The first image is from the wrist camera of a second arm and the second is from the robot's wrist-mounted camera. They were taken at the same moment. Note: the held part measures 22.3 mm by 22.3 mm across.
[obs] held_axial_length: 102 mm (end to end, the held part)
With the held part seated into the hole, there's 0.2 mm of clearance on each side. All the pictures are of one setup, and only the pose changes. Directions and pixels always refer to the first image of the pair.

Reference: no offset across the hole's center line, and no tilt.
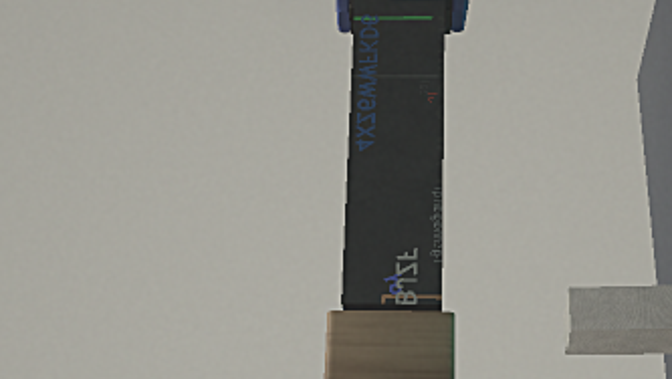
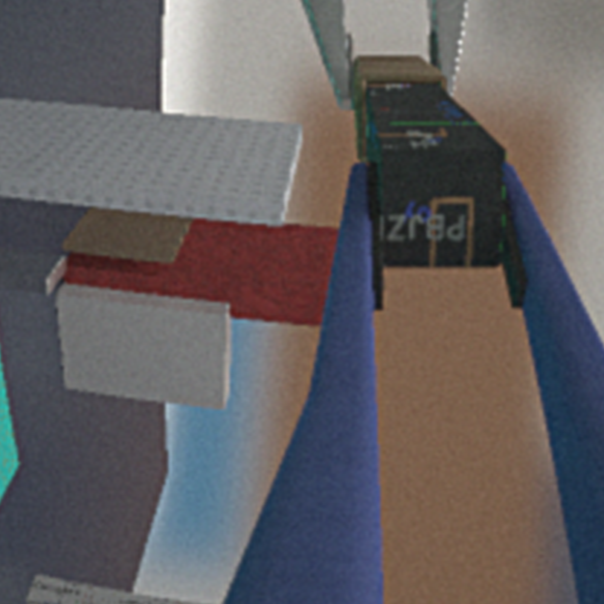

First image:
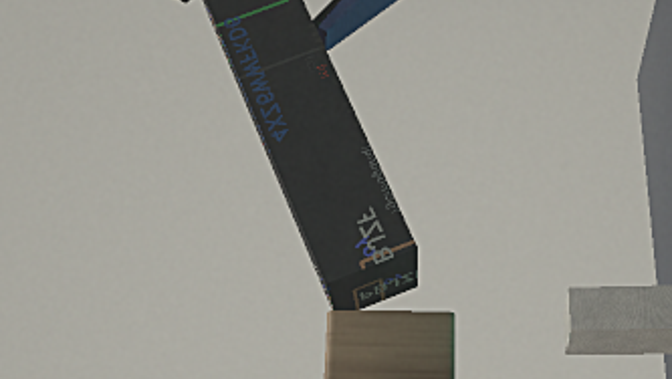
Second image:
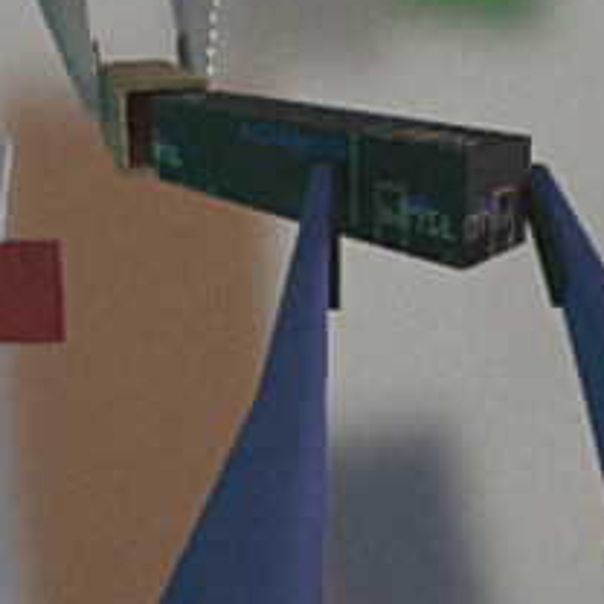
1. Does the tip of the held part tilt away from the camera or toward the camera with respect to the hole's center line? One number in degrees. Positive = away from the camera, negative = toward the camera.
-1.5
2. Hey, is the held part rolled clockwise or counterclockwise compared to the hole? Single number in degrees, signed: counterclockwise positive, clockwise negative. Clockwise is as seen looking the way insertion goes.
0.0
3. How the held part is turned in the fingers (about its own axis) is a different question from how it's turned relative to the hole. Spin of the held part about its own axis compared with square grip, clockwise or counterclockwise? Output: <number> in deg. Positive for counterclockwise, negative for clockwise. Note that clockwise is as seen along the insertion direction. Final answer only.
-0.2
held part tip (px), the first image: (374, 285)
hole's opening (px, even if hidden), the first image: (392, 332)

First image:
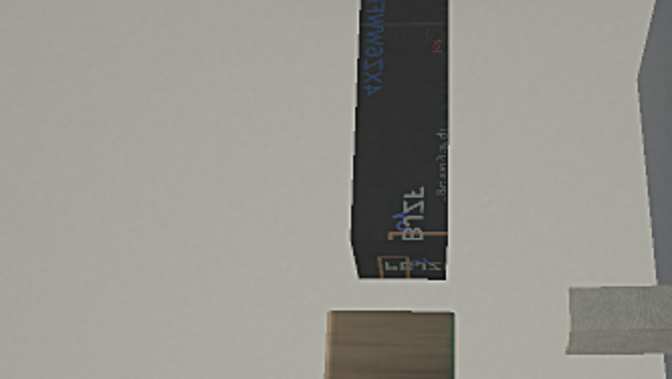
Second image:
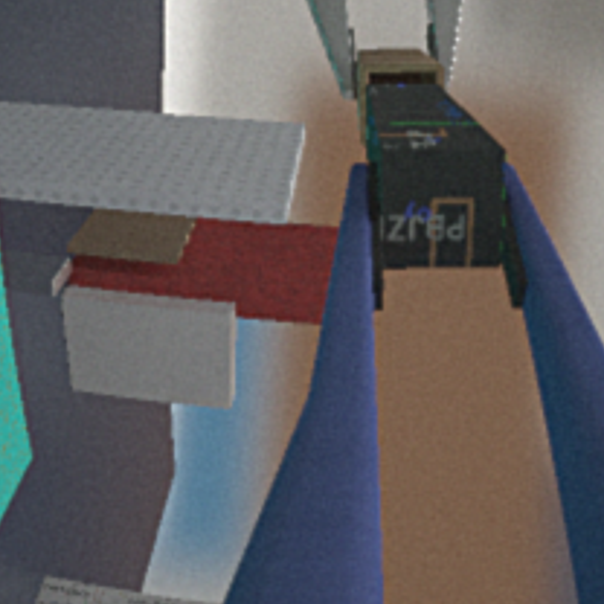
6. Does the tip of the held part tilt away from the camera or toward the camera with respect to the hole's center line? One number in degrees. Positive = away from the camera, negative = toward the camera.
-0.1
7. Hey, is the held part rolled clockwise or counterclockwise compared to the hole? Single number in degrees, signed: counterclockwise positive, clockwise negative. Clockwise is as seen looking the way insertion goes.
-0.8
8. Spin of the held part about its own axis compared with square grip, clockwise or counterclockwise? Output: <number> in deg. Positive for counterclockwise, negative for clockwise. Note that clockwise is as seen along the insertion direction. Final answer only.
0.0
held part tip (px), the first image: (400, 260)
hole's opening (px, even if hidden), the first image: (392, 332)

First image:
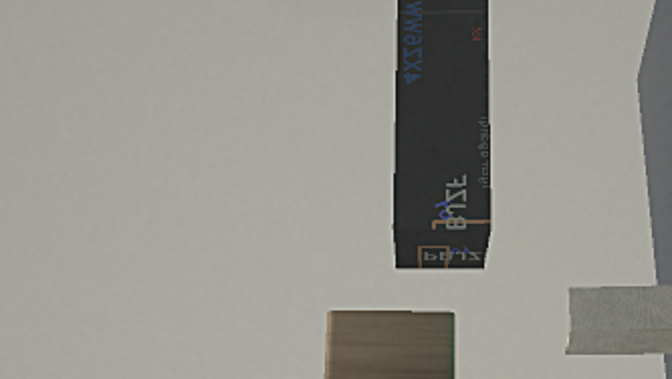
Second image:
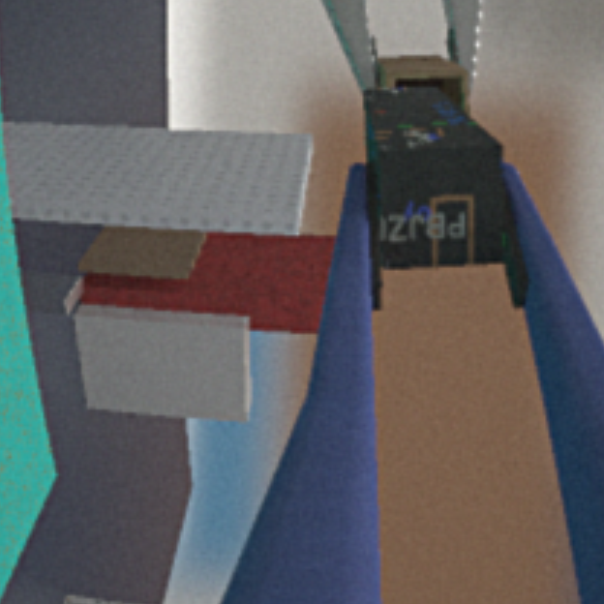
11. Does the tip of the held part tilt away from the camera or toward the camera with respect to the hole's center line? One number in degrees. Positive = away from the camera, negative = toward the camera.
0.1
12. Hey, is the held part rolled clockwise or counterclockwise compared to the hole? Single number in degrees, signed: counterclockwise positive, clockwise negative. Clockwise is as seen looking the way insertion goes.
-0.4
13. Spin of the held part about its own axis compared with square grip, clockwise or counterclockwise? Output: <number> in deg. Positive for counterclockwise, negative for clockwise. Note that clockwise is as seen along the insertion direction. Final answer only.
2.5
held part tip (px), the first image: (440, 250)
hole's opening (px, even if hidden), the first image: (392, 332)

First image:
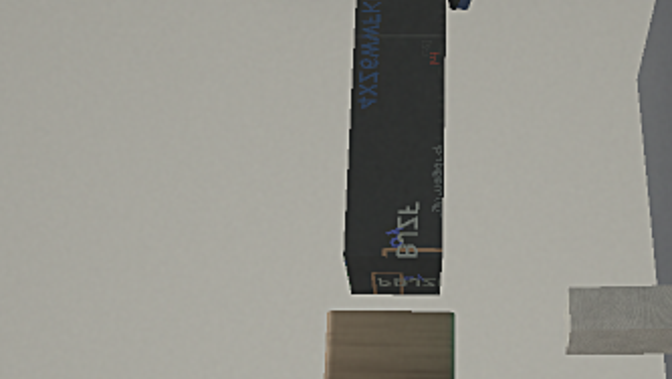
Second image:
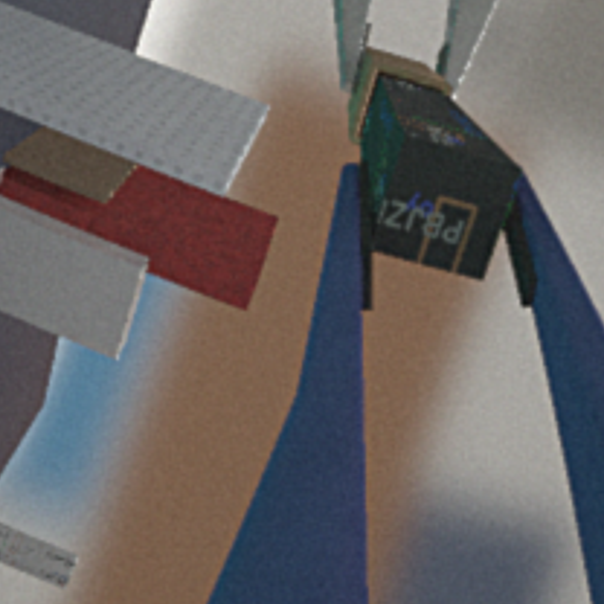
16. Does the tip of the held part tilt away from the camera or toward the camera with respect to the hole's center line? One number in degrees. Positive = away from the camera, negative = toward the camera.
0.0
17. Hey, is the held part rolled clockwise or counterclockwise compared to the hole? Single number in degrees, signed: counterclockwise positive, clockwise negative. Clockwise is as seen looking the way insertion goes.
0.0
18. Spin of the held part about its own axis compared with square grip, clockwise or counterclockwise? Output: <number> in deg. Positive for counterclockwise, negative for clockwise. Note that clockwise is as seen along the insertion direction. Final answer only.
-16.3
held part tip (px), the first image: (394, 276)
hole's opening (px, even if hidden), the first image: (392, 332)

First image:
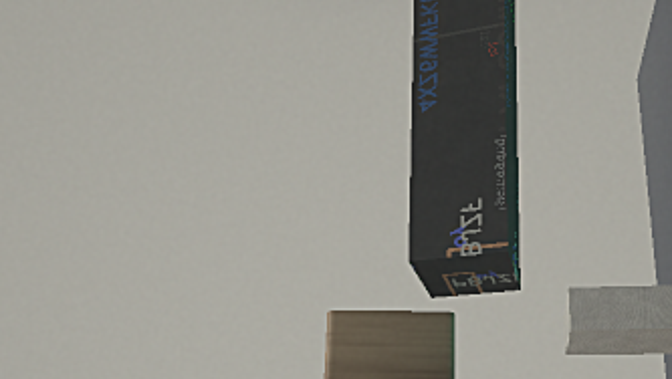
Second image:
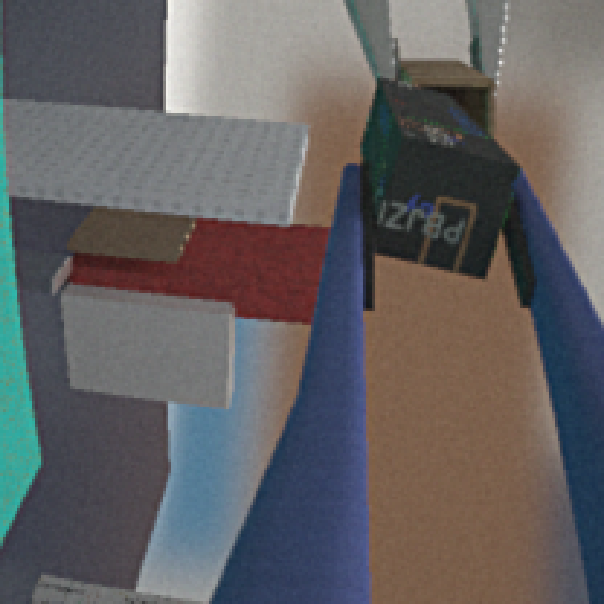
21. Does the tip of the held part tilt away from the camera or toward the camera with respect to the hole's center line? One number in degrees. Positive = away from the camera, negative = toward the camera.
0.0
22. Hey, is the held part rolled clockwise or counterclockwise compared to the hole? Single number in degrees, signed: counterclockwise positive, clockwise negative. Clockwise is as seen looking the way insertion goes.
-14.6
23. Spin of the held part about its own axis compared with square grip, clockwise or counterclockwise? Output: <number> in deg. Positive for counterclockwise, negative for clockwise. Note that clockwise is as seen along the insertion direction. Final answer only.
-14.6
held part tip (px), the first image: (466, 276)
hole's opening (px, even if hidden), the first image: (392, 332)
